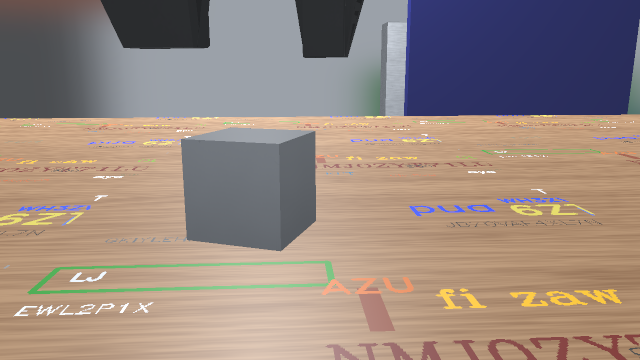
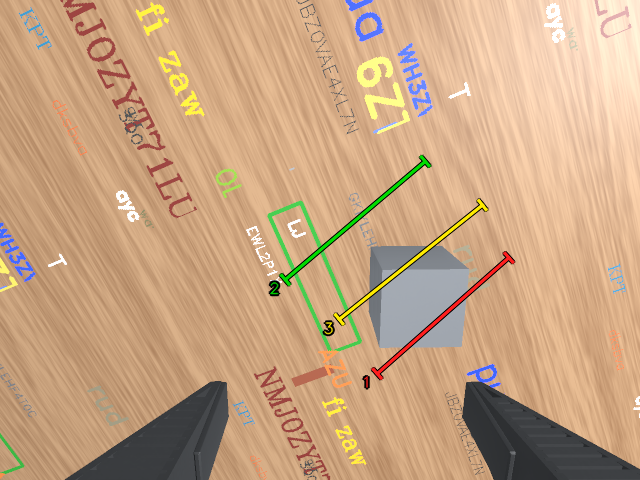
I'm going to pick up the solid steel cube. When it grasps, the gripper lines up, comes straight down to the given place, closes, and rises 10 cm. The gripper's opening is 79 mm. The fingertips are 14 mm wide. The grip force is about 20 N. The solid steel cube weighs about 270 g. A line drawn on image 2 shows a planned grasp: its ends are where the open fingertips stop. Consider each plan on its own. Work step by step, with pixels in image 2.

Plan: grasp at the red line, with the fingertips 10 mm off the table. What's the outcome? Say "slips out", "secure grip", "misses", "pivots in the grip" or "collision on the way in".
Open fingertips: (377, 373) and (508, 257)
Way in: clear.
The fingers overlap it by 22 mm from their tips.
They meet a corner or a slope.
That's too steep for friction to hold.
Answer: slips out

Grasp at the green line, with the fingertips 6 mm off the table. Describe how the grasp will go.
Open fingertips: (285, 279) and (425, 161)
Way in: clear.
Between the pads: nothing. They close 8 mm to the side of it.
Answer: The fingers miss it, and close on air.
